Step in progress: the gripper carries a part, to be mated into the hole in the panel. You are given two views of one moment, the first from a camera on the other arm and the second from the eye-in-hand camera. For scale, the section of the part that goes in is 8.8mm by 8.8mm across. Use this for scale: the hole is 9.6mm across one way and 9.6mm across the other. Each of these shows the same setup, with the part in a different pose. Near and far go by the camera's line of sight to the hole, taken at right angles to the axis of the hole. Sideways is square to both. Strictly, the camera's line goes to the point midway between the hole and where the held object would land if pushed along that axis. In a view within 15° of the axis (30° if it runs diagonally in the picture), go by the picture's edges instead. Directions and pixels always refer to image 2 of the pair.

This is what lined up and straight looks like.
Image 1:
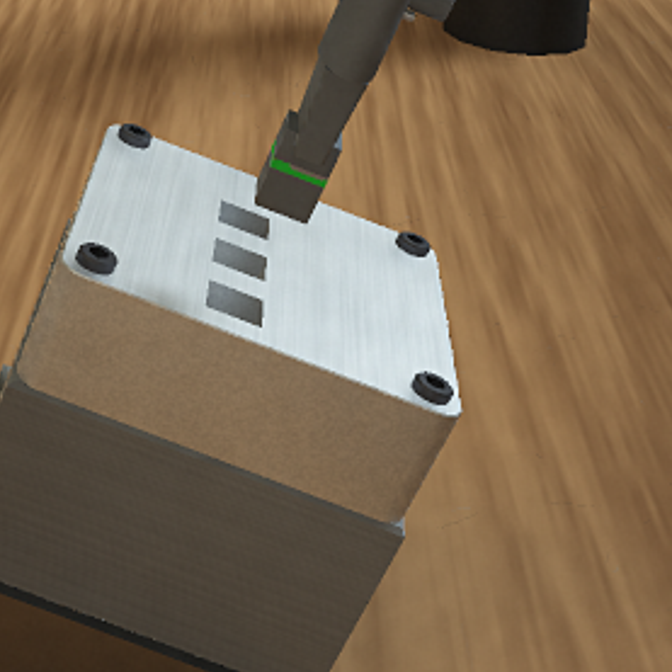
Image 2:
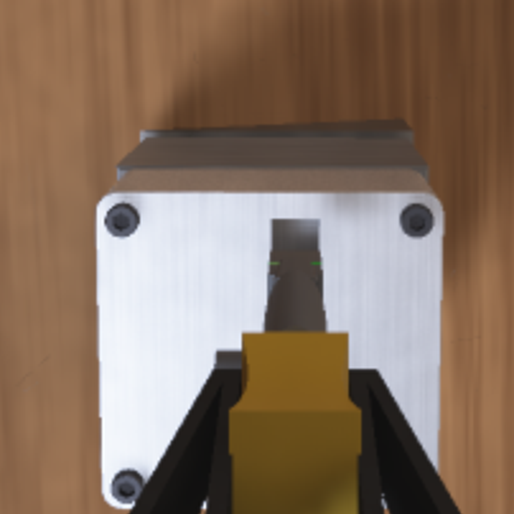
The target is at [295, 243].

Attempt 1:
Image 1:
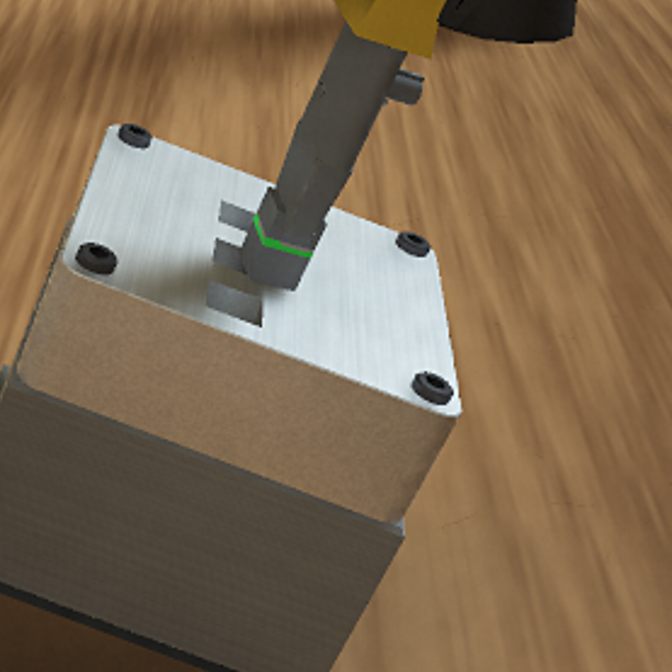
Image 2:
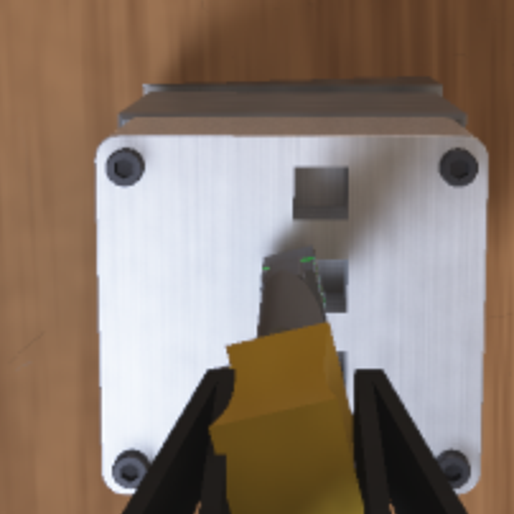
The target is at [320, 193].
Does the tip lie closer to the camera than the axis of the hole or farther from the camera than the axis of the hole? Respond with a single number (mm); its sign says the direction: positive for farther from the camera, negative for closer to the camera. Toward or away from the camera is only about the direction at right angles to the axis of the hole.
14
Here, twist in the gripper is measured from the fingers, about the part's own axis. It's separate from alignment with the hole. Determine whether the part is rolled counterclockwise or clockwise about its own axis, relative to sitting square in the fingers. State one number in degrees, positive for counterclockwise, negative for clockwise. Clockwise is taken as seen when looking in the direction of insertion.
14
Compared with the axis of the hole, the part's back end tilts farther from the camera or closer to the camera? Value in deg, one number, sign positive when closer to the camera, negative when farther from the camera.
0
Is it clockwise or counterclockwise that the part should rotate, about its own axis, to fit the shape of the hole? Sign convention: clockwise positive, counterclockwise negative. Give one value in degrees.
14

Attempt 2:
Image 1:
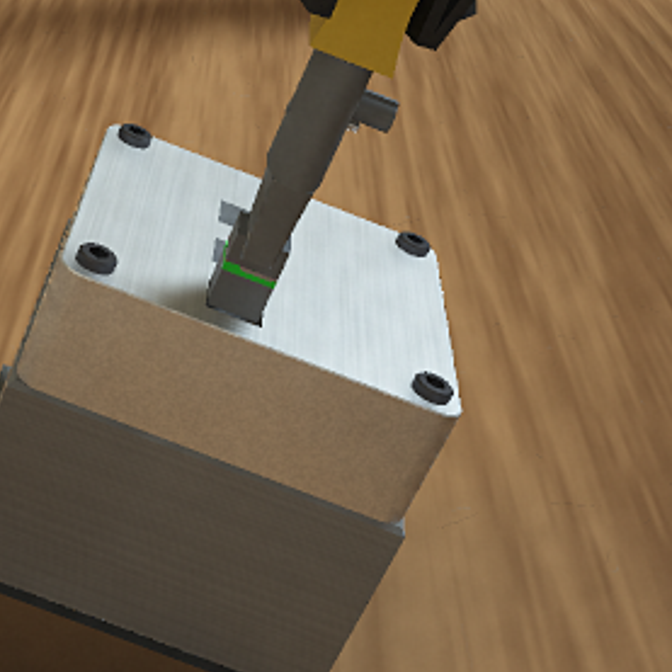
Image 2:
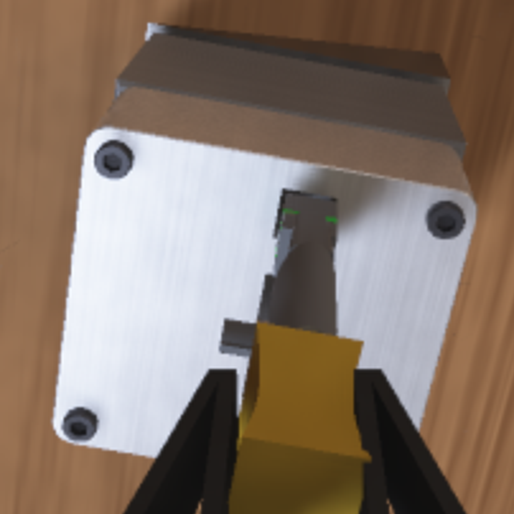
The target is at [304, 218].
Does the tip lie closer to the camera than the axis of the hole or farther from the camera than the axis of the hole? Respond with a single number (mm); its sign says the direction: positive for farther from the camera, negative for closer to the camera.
0
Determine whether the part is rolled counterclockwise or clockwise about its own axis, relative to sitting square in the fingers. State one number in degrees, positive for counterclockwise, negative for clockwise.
-10
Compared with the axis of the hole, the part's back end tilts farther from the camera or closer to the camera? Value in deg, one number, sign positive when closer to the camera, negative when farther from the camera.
0
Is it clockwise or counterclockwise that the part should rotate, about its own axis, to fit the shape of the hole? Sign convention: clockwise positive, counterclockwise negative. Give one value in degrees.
0

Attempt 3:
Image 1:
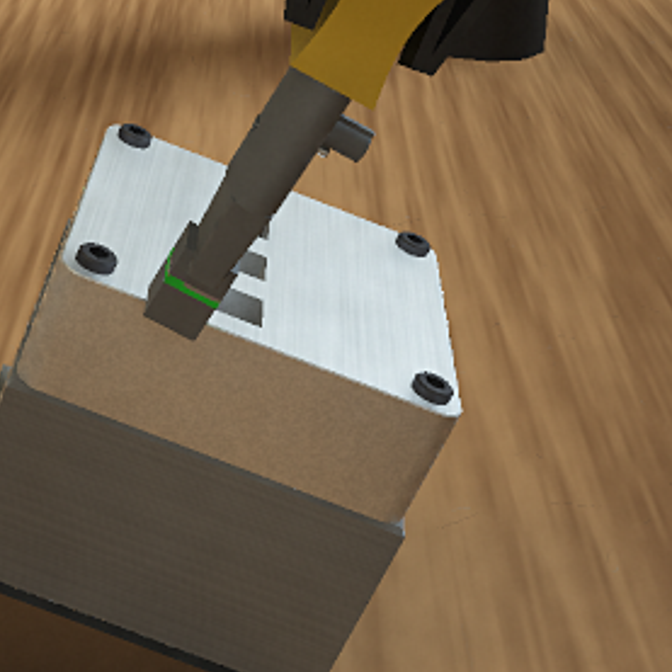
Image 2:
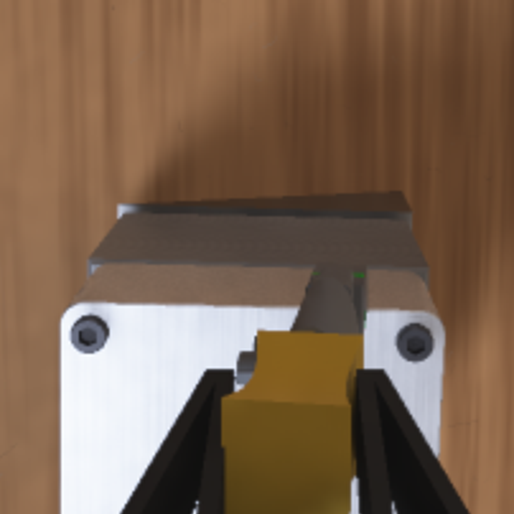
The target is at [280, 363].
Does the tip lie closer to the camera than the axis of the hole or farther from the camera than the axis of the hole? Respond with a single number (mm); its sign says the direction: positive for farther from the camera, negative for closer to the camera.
-14
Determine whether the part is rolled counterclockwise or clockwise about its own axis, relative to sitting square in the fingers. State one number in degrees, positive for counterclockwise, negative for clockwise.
0
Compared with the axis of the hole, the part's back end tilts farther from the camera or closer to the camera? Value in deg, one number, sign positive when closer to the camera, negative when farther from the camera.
3
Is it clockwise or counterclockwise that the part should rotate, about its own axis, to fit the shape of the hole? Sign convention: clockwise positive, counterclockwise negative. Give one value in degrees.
1

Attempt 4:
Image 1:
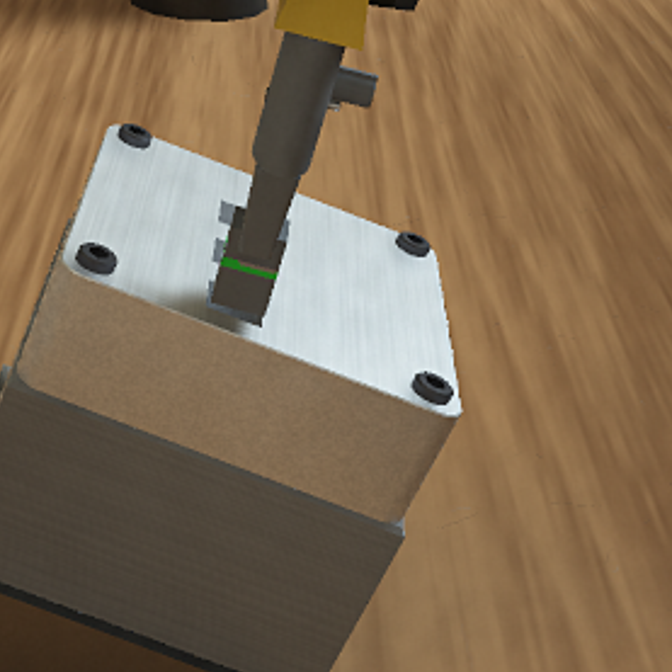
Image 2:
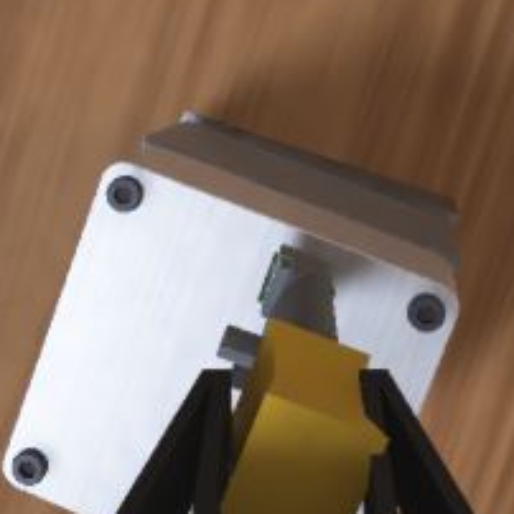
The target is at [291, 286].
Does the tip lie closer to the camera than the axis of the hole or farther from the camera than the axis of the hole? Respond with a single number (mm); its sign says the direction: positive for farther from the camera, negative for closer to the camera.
-3
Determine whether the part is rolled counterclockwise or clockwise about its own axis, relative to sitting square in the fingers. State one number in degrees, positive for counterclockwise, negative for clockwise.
-21
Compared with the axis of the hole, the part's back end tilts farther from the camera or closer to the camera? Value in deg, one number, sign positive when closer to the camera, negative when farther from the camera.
0
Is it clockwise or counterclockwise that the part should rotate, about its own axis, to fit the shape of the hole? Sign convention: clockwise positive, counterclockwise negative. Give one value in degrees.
-2
